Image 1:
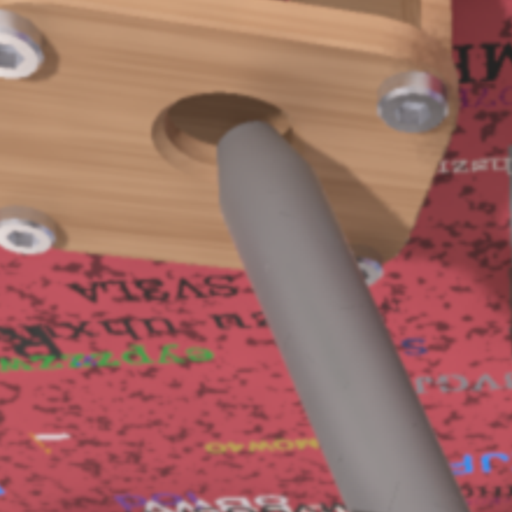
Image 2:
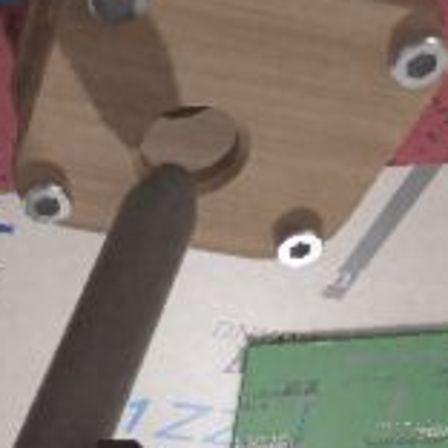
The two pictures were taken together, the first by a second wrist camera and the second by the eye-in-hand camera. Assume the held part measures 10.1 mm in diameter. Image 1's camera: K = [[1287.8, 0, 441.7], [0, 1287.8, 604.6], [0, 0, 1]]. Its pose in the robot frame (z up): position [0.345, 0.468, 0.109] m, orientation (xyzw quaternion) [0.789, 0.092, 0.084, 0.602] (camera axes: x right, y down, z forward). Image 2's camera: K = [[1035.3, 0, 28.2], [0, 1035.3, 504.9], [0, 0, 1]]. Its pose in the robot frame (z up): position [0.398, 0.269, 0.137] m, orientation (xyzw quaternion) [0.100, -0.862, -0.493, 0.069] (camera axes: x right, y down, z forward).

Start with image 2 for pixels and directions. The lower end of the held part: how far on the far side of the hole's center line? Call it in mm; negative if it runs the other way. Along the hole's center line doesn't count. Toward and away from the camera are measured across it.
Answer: 2.1
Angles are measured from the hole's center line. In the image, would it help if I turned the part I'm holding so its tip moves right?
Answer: No
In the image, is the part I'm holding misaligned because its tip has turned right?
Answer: Yes
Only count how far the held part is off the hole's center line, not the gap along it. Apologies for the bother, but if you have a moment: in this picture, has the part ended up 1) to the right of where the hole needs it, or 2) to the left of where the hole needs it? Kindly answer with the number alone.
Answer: 2
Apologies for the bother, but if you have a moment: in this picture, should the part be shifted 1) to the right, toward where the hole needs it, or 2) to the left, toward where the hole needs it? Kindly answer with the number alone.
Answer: 1
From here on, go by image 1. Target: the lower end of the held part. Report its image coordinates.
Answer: (247, 145)
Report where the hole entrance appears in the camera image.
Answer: (229, 141)
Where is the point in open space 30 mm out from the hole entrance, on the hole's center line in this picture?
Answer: (222, 416)
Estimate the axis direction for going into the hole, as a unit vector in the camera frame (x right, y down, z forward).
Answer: [-0.02, -0.96, 0.26]
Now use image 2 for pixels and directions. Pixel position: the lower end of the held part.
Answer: (172, 182)
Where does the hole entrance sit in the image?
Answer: (190, 153)
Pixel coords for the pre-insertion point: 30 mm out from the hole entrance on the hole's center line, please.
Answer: (216, 333)
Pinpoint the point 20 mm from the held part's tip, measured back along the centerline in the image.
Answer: (125, 293)
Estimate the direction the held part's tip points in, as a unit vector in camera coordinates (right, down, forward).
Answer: [0.35, -0.82, 0.45]
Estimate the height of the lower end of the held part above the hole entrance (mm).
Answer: 2.3
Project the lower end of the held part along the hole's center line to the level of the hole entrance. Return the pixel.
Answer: (171, 169)
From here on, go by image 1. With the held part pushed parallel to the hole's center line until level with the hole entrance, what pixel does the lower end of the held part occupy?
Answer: (247, 124)
